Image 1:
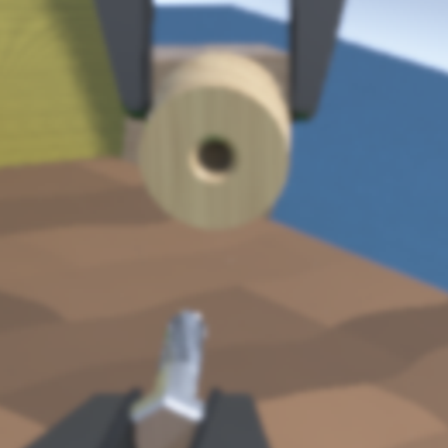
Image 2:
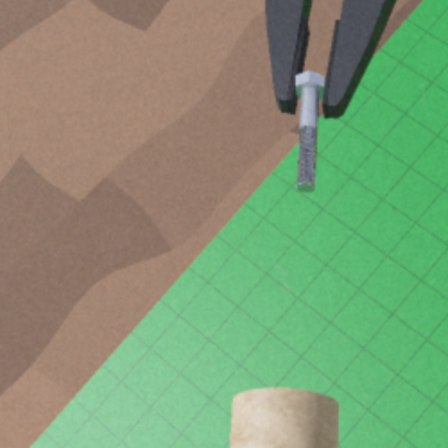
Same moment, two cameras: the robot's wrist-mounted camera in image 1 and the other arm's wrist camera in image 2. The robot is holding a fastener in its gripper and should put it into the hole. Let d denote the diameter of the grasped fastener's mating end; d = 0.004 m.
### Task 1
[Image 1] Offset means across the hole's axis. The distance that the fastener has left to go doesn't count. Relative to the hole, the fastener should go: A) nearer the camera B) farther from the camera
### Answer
A
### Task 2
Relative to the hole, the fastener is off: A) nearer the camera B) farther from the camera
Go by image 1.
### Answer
B
